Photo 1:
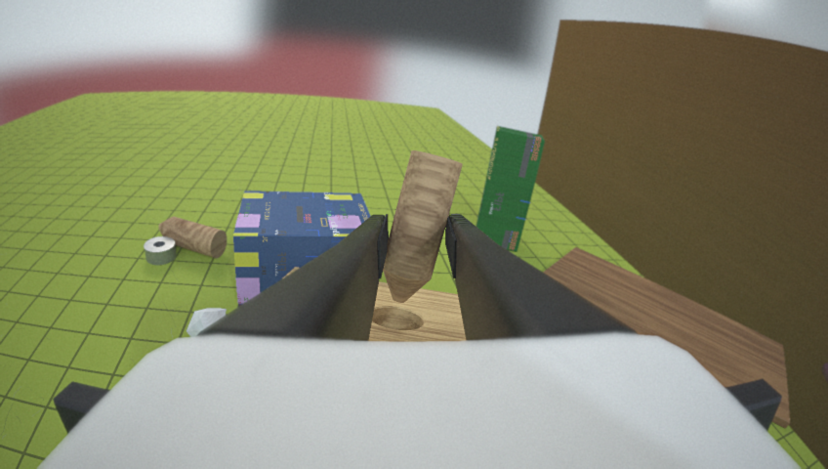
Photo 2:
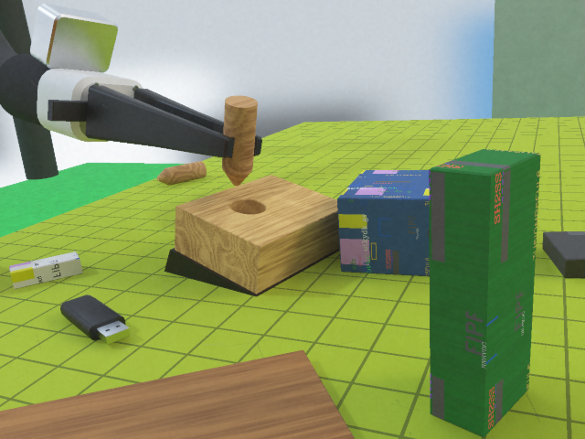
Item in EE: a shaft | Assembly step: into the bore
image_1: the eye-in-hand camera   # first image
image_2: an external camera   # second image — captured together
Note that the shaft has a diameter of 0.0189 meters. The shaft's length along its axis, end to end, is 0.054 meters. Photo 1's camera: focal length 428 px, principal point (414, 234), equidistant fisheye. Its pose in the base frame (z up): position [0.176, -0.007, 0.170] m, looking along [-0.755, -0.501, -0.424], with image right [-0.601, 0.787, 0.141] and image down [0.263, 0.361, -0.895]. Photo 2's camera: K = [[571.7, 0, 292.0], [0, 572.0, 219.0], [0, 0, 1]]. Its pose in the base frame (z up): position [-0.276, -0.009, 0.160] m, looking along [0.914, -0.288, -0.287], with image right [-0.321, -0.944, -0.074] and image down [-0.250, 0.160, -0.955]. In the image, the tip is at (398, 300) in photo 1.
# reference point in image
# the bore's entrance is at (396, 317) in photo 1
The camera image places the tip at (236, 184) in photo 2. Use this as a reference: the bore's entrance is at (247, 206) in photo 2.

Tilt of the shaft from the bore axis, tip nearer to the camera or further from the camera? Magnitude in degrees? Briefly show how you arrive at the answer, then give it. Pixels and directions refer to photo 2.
If it were straight, the shaft would be seen about 68° from end-on
It's seen about 61° from end-on
Its back end leans 68 - 61 = 7° nearer to the camera, so its tip points further from the camera
Final answer: further, 7°

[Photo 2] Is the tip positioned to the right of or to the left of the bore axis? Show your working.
Tip at (236, 184), bore at (247, 206)
Gap along the axis ≈ 11.5 mm
Pushed straight in, it lands at (235, 200)
Its miss has a component of 13.0 px to the left
Scale that way ≈ 1.6 px/mm
Offset = 13.0 / 1.6 = 8.1 mm
Final answer: left

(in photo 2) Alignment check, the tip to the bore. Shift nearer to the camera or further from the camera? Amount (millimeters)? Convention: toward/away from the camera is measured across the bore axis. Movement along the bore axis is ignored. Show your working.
Photo 2: tip at (236, 184), bore at (247, 206)
Photo 1: tip at (398, 300), bore at (396, 317)
Let g be the gap along the axis, d the offset away from photo 2's camera, and s the offset to the right in photo 2
s ≈ -8.1 mm
In photo 2 it looks 13.3 mm out along the axis: 0.91 g + 0.4 d + 0.01 s = 13.3
In photo 1 it looks -0.1 mm across the axis (right is positive): -0.76 d - 0.65 s = -0.1
Solving: g = 11.6 mm, d = 7.1 mm
Final answer: nearer, 7.1 mm

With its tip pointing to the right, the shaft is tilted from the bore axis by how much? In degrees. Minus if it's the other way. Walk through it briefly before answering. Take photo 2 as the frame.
Tip at (236, 184)
50 mm back along its center line: (240, 108)
If it were straight, that would be at (241, 105)
The difference has a component of 0.5 px to the left
At about 1.72 px/mm, that's 0.5 / 1.72 = 0.3 mm
Its back end leans asin(0.3 / 50) = 0° that way
Final answer: 0
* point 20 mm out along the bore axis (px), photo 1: (403, 270)
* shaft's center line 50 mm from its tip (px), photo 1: (434, 168)
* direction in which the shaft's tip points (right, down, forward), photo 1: [-0.26, 0.96, 0.13]
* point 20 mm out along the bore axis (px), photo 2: (250, 176)
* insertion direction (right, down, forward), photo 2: [-0.10, 0.90, 0.42]
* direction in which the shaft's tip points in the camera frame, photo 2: [-0.10, 0.84, 0.53]
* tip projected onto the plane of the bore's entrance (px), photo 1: (394, 328)

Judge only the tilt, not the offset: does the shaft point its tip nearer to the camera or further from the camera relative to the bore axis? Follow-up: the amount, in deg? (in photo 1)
nearer, 5°

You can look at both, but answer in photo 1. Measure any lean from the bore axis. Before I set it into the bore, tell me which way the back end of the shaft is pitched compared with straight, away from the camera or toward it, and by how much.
Away from the camera by 5°
